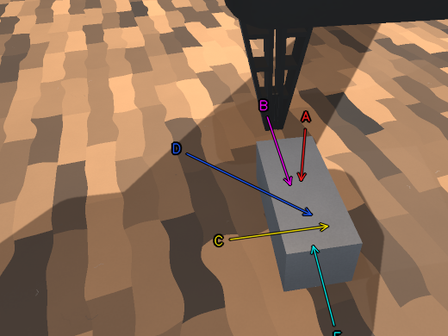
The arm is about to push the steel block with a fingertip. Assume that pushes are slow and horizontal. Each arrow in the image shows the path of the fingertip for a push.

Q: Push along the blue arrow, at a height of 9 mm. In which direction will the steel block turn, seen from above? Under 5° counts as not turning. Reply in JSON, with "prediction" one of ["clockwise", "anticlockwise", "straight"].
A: {"prediction": "clockwise"}
